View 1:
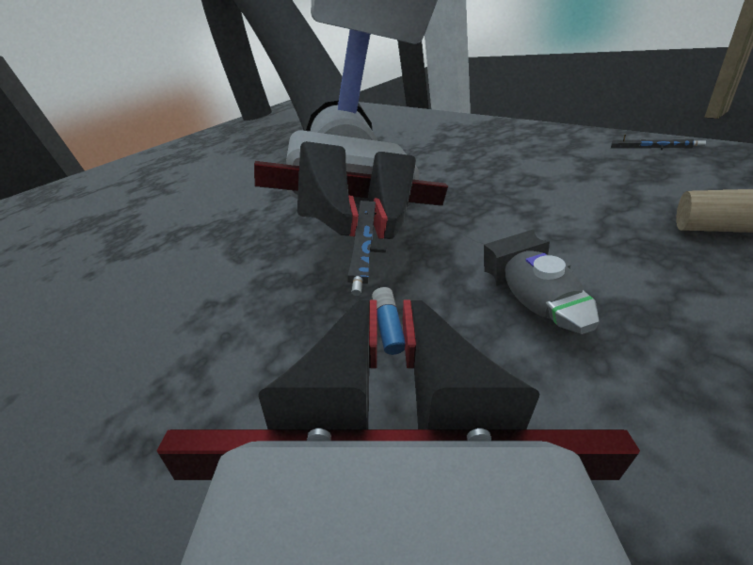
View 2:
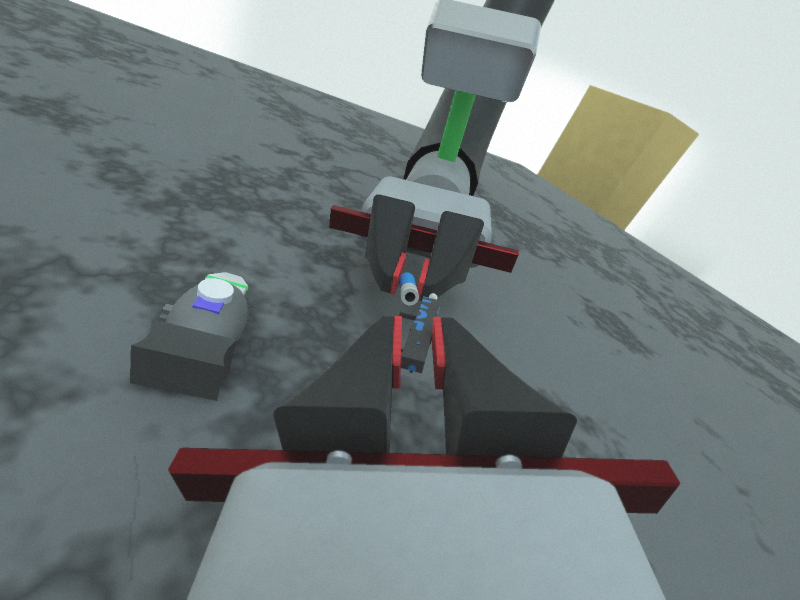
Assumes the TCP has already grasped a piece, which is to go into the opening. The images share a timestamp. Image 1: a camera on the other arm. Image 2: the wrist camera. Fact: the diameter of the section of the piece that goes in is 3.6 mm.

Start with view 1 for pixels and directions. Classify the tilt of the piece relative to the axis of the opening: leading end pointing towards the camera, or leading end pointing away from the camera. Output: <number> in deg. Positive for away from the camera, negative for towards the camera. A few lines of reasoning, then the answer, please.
Leading end at (356, 292)
50 mm back along its center line: (366, 213)
If it were straight, that would be at (341, 209)
The difference has a component of 7.1 px away from the camera
At about 1.74 px/mm, that's 7.1 / 1.74 = 4.1 mm
Its tail end leans asin(4.1 / 50) = 5° that way, so its leading end points towards the camera
Answer: -5

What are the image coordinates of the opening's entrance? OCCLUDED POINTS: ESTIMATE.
(382, 294)

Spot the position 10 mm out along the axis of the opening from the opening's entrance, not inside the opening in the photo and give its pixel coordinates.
(377, 274)

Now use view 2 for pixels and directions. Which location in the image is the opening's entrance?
(410, 297)

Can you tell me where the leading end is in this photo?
(433, 297)

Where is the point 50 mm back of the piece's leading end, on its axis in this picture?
(414, 353)

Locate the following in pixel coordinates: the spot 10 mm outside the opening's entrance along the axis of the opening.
(411, 305)

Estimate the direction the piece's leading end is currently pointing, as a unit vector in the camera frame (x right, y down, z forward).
[0.19, -0.35, 0.92]

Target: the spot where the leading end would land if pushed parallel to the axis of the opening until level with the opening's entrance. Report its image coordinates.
(433, 296)

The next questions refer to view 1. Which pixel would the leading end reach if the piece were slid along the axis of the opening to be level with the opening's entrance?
(356, 293)
